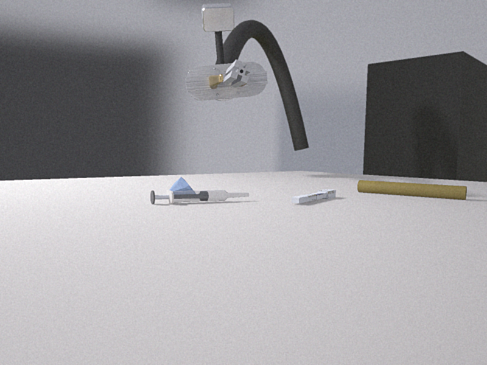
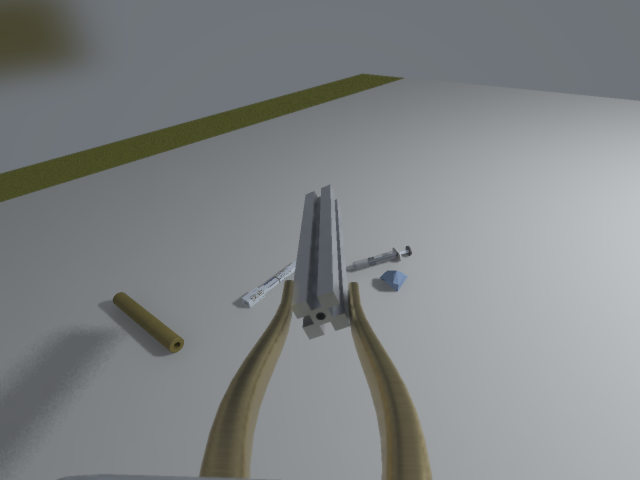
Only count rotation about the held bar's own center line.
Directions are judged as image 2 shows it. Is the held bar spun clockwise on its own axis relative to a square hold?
No
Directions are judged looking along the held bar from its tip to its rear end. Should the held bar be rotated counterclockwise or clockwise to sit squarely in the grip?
Counterclockwise
